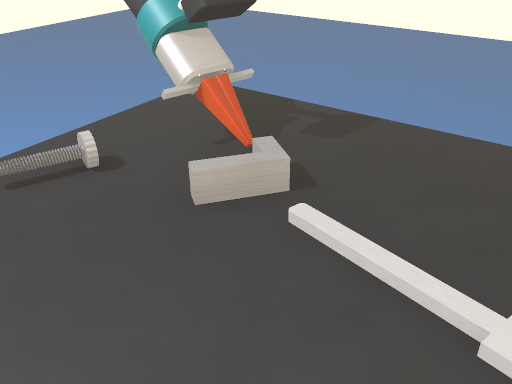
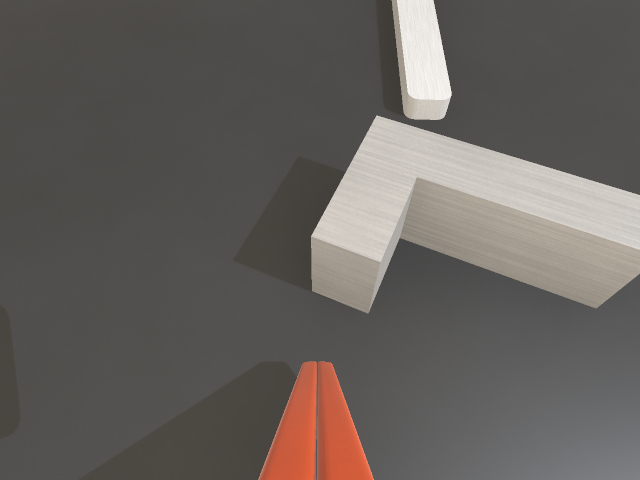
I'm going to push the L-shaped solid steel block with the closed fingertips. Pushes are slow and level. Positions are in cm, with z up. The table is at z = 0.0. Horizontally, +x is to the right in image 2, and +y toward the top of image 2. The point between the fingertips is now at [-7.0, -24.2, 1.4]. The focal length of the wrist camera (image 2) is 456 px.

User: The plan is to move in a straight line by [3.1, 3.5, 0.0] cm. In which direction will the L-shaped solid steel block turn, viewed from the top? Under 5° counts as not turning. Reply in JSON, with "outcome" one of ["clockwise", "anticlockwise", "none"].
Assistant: {"outcome": "none"}

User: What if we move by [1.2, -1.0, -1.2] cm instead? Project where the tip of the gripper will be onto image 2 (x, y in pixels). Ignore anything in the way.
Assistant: [358, 417]

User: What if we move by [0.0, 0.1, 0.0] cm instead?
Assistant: [317, 366]
